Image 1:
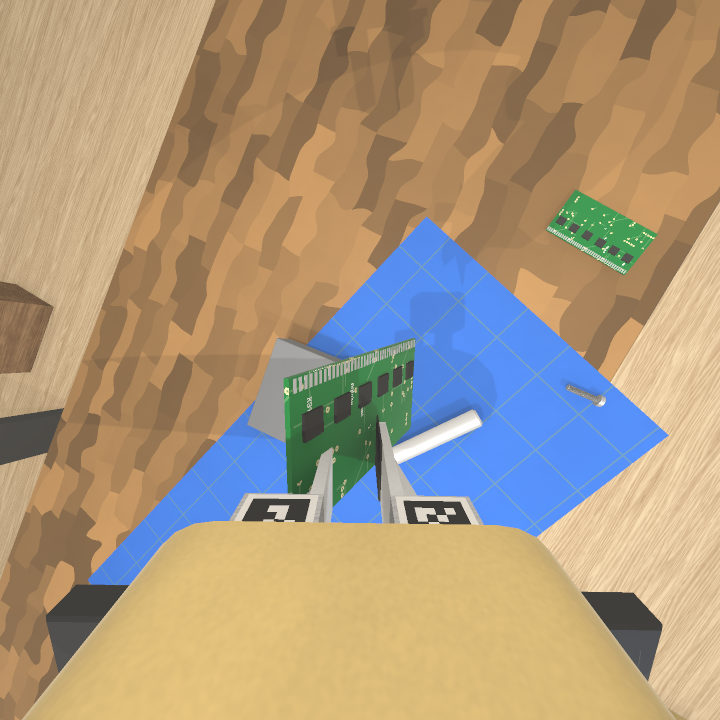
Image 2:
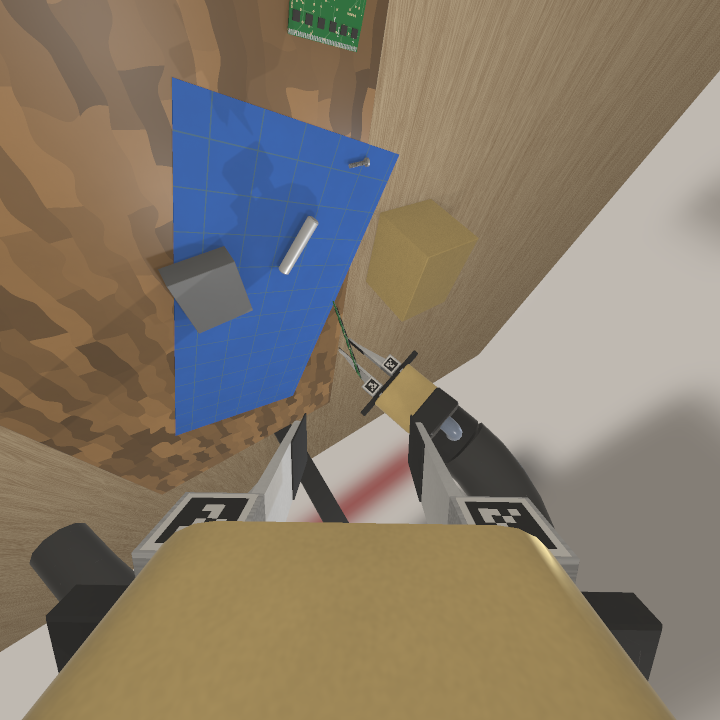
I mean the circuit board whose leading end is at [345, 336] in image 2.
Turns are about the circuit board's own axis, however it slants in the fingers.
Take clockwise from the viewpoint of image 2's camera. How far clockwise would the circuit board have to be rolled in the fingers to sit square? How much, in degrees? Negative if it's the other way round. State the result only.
-30
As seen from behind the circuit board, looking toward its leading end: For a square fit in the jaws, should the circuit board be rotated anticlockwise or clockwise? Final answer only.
Clockwise
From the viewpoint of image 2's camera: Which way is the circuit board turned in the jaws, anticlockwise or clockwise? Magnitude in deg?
30 degrees clockwise
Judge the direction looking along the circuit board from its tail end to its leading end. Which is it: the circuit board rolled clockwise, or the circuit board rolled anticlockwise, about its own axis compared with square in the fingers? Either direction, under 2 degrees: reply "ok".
Anticlockwise
